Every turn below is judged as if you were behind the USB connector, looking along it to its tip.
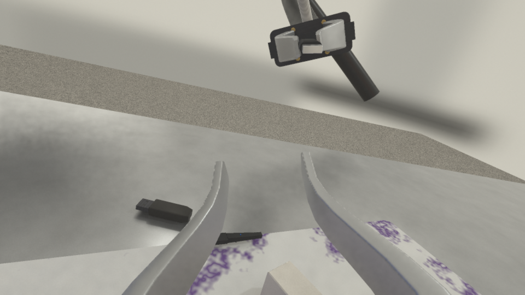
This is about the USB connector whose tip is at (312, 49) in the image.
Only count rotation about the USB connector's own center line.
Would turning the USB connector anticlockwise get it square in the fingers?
No

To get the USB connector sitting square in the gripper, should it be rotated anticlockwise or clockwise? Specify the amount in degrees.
12° clockwise
